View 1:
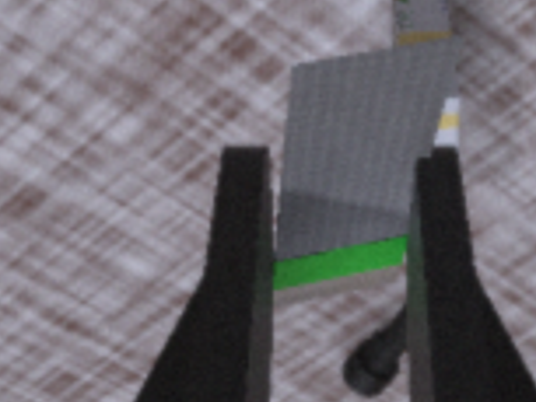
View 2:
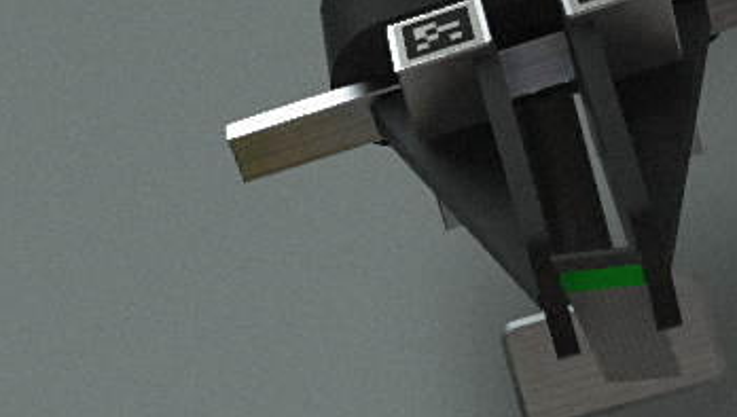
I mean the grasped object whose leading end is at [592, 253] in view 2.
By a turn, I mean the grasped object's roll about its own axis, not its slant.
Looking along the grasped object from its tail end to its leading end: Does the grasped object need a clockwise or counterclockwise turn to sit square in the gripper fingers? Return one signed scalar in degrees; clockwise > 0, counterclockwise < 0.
+15
